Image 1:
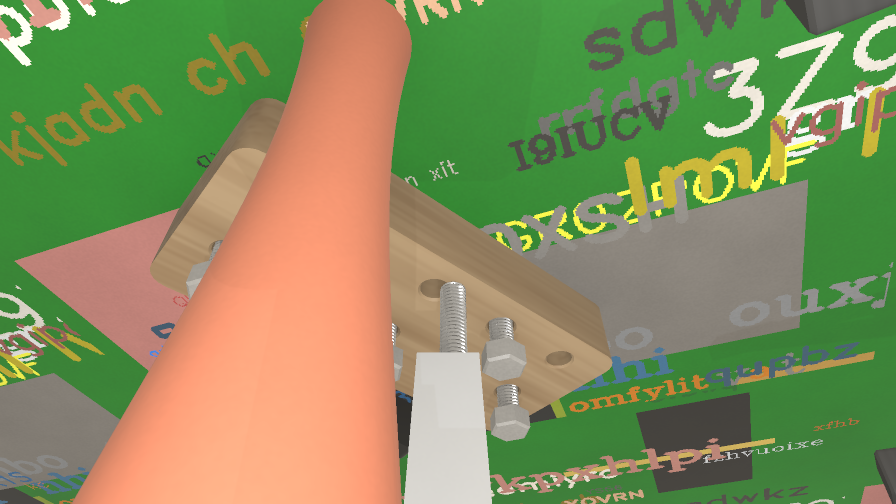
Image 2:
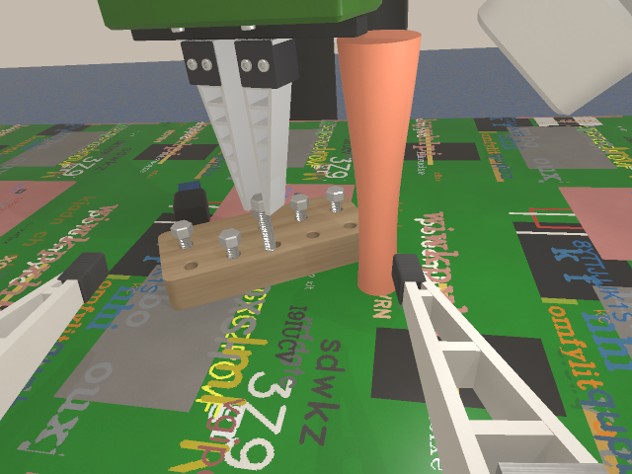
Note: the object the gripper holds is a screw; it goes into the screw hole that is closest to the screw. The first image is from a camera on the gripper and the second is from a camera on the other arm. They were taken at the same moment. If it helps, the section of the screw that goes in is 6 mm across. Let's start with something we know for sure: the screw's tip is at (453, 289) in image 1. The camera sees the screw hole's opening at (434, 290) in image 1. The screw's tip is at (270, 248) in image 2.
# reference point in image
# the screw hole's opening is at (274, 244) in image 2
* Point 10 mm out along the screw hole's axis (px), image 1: (433, 324)
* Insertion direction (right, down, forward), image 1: [0.00, -0.70, 0.72]
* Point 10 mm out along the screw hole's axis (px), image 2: (271, 227)
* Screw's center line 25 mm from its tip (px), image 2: (262, 204)
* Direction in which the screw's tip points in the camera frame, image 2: [0.09, 0.85, 0.51]
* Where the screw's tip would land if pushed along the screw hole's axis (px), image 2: (270, 248)
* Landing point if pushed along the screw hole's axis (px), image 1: (453, 288)

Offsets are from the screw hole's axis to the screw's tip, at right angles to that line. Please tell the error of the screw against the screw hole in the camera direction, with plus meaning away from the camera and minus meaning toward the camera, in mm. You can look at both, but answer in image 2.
-4 mm
